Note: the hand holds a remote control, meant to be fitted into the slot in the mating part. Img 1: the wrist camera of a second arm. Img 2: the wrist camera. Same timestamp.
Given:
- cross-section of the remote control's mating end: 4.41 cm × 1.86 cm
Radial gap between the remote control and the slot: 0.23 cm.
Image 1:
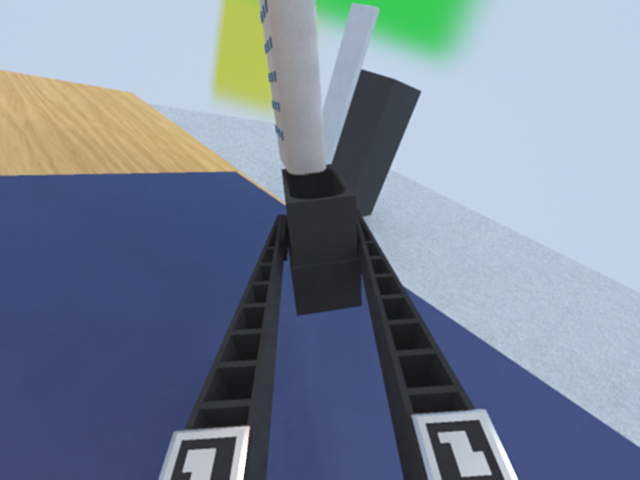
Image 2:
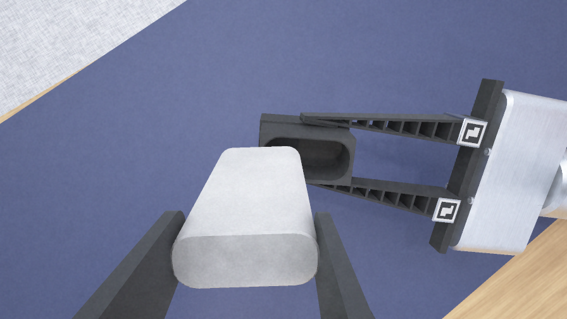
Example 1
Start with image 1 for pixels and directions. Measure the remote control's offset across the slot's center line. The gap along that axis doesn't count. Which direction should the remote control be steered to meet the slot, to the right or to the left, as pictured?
It should be steered to the right.

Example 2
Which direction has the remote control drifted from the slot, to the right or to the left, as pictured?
It has drifted to the left.

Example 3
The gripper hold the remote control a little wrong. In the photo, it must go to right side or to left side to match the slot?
Right side

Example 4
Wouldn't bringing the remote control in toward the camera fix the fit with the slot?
Yes

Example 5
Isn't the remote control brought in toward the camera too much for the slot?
No
